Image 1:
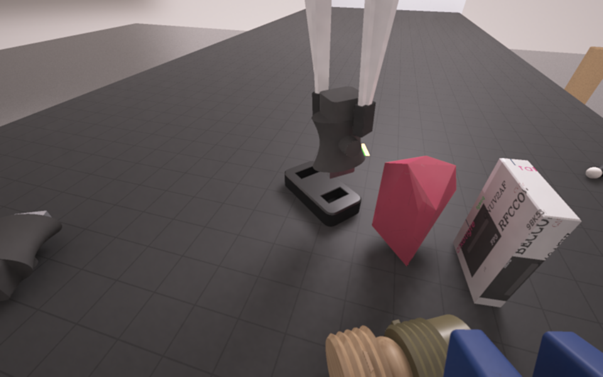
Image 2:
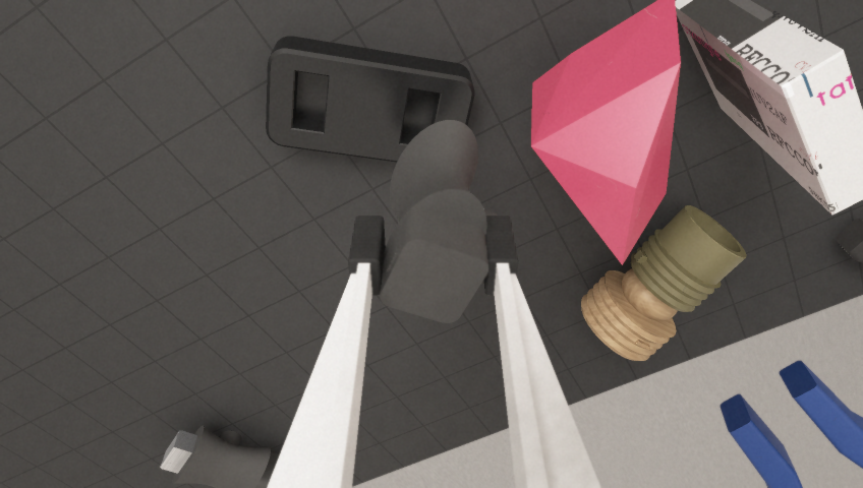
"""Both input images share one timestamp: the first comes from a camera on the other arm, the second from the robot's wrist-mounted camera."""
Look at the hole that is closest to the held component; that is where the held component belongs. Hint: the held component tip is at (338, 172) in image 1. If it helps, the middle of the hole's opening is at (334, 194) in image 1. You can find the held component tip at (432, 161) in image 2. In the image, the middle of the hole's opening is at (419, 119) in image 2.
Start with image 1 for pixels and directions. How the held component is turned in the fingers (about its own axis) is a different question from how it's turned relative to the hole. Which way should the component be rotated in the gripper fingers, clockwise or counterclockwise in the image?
Counterclockwise
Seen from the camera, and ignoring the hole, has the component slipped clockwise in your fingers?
Yes
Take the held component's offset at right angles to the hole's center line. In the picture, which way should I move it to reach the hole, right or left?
left
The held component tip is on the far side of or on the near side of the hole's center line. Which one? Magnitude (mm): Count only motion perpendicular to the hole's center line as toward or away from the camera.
near side, 4.1 mm
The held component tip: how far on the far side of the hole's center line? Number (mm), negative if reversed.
-4.1
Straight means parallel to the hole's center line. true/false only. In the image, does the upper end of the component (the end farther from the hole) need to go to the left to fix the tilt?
false
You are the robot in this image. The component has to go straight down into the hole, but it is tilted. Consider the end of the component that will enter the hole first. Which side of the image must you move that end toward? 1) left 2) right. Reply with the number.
1
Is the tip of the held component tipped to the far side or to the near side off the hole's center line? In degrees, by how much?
0°
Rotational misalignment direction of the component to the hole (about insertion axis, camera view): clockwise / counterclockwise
clockwise
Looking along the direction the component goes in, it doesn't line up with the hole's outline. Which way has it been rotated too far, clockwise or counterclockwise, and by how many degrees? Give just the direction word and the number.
clockwise 12
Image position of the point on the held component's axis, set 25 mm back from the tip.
(340, 142)
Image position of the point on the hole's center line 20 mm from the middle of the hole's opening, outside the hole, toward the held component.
(337, 175)
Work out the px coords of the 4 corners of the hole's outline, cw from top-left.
(320, 195), (340, 186), (348, 193), (328, 203)
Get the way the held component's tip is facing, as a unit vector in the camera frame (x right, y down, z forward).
[0.05, 0.79, 0.62]
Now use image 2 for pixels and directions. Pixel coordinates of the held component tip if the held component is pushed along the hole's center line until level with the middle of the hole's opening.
(429, 126)
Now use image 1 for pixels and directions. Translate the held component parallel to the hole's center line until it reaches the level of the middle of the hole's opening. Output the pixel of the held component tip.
(335, 198)
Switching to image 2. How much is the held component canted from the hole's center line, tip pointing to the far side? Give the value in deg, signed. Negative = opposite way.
-2
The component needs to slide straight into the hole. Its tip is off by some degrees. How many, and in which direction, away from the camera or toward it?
2 degrees, toward the camera.
